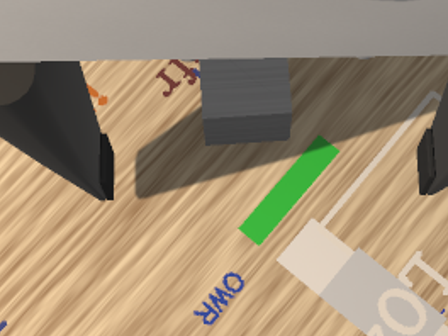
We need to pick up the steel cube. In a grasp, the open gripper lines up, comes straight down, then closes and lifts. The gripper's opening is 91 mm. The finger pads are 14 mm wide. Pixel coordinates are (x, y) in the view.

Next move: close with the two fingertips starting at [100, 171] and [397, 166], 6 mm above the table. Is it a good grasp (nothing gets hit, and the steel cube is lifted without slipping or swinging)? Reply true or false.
false
